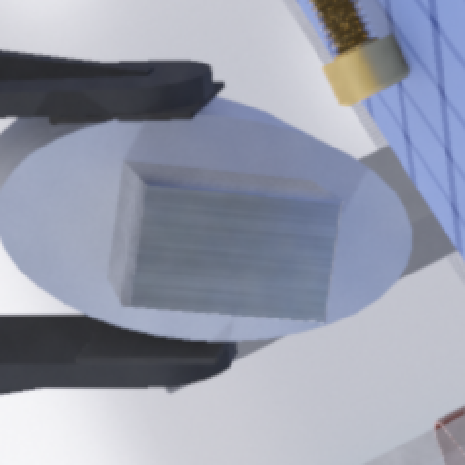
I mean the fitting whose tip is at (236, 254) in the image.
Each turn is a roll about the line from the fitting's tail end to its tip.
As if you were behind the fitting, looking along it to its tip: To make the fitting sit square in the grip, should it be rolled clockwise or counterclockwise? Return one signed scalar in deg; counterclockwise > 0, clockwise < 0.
-14
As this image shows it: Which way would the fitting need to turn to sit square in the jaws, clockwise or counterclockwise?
counterclockwise
